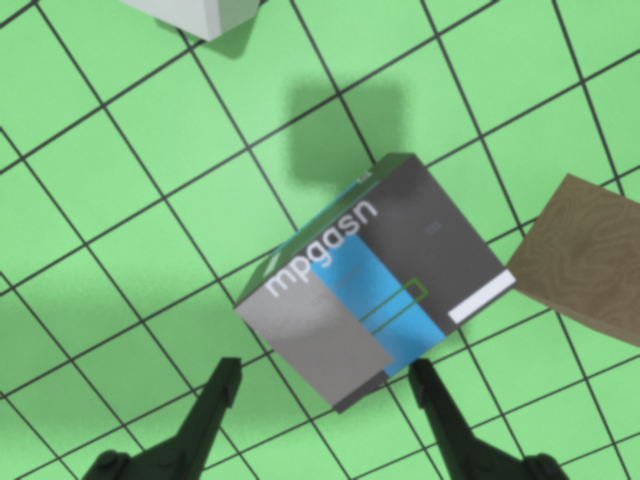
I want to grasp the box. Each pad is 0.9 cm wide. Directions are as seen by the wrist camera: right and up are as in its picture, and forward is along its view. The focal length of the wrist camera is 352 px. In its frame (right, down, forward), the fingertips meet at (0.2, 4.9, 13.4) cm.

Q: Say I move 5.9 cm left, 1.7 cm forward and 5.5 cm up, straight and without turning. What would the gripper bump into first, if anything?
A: The box

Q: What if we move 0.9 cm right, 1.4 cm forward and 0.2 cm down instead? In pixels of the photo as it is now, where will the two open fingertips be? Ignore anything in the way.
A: (269, 360) and (420, 361)

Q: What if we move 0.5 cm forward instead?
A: (245, 363) and (404, 363)
